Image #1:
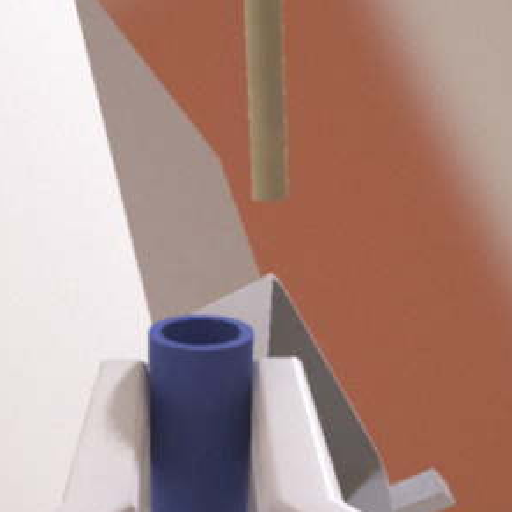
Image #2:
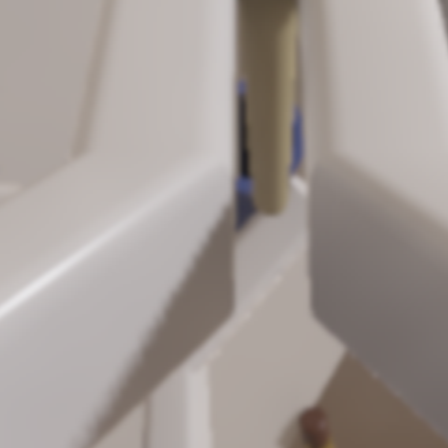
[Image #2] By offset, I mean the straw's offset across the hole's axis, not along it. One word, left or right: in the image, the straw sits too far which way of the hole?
right
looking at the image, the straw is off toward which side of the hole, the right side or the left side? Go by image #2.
the right side
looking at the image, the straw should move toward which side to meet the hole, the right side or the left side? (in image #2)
the left side
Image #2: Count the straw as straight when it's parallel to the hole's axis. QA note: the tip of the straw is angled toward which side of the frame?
Right
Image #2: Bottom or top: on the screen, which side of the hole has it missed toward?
bottom
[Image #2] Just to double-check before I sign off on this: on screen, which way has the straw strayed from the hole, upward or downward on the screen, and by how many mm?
Downward, 12 mm
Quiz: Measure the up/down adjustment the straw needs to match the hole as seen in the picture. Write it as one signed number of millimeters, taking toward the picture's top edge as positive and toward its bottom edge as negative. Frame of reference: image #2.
+12 mm
